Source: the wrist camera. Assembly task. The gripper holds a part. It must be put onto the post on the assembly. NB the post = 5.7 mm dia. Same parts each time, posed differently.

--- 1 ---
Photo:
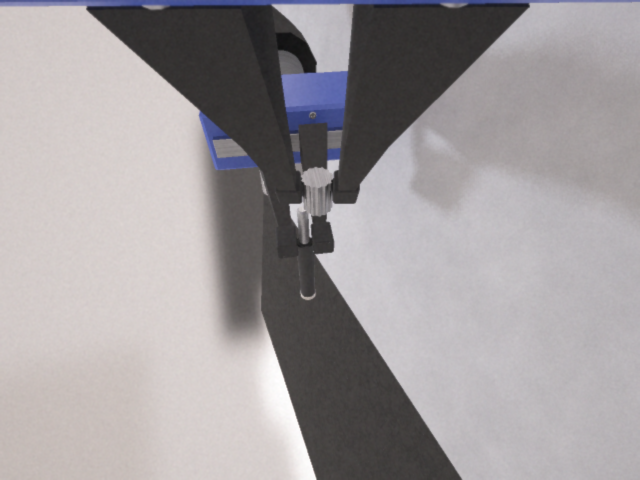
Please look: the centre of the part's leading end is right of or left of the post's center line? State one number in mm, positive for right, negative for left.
7.7

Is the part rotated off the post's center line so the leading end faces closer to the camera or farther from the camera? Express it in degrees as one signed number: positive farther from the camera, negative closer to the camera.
4

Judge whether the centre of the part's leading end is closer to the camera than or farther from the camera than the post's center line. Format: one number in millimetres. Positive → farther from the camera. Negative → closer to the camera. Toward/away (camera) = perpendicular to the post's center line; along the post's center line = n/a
-1.5

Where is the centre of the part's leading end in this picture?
[318, 205]

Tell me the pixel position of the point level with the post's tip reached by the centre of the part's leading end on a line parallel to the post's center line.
[318, 210]

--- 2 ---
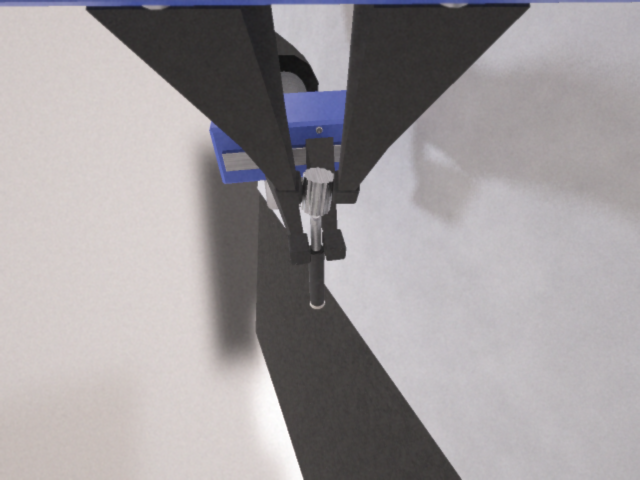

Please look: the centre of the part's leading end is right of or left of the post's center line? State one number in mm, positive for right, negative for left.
-0.1

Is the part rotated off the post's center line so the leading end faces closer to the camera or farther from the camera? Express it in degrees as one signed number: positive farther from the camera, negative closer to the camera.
-2

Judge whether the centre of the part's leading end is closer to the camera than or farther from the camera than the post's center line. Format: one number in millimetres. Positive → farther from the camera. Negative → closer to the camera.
-3.5

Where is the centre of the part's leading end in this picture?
[315, 207]

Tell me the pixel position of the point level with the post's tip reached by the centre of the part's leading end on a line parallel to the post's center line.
[315, 220]

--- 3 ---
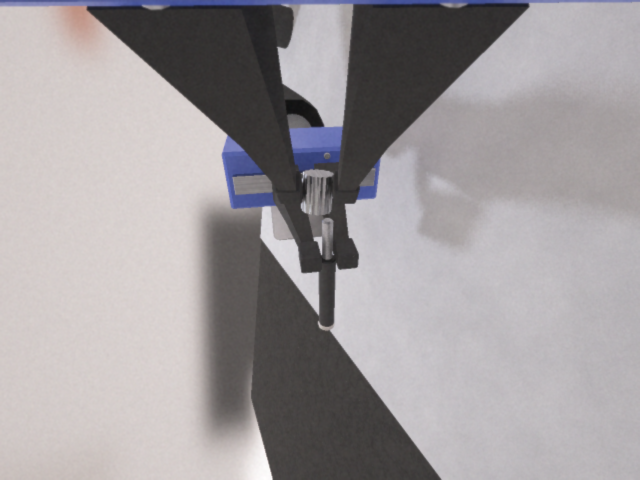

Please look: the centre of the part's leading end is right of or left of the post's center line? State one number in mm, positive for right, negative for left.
-5.5

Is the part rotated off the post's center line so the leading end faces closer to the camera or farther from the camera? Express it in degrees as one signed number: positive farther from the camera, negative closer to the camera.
-6

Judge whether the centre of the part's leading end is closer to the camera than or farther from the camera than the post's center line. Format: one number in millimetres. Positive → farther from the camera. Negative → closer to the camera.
-3.5

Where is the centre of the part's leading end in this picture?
[316, 209]

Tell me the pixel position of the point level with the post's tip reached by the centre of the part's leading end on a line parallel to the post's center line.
[316, 223]

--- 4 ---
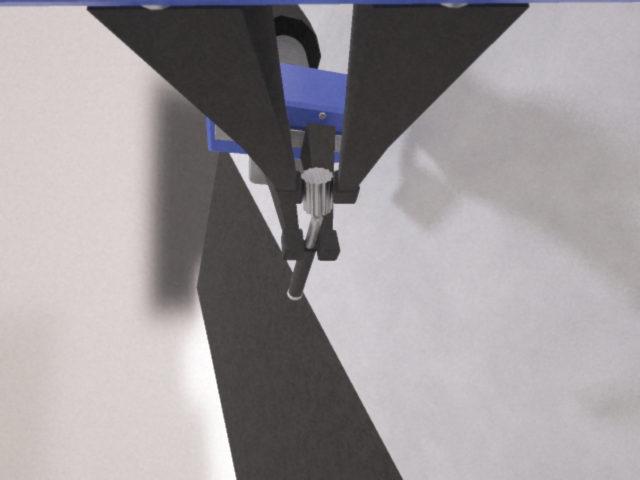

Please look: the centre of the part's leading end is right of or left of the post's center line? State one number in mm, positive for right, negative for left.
-1.2

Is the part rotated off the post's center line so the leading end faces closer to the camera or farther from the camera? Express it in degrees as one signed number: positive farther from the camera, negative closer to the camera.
-4

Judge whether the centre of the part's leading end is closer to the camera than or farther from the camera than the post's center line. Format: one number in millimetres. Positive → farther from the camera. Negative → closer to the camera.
0.2

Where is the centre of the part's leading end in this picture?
[317, 207]

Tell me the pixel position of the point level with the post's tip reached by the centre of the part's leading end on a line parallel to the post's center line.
[315, 215]

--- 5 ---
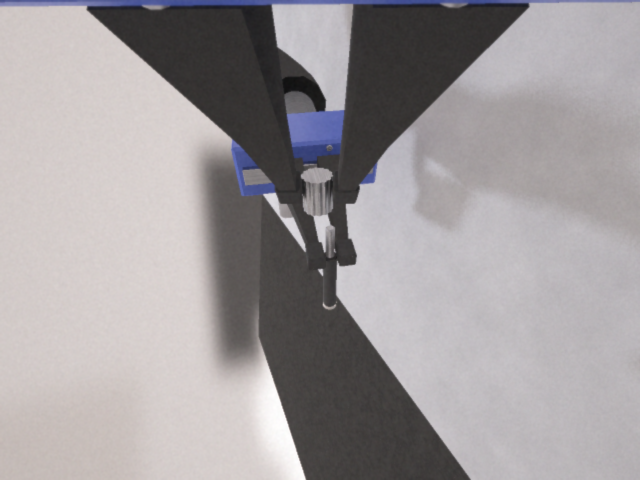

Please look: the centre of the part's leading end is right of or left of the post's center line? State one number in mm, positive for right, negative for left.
-6.3

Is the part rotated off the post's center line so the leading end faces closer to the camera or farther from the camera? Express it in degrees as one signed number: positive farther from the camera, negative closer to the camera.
-1

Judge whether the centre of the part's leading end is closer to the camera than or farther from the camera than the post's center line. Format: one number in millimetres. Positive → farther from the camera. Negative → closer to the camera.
-18.2

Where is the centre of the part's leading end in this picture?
[318, 207]

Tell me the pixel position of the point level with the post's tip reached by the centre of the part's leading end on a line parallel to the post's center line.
[319, 249]

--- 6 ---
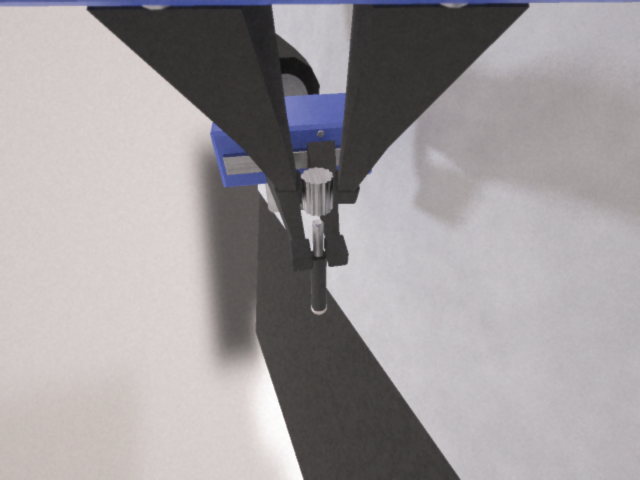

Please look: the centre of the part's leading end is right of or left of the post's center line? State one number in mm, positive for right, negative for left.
0.0

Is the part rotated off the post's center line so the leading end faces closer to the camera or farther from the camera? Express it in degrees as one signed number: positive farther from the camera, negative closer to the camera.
0

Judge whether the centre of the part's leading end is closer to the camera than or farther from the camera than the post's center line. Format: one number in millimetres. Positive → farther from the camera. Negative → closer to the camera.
0.0

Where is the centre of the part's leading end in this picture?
[317, 207]

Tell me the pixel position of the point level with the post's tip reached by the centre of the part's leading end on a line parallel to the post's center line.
[317, 221]
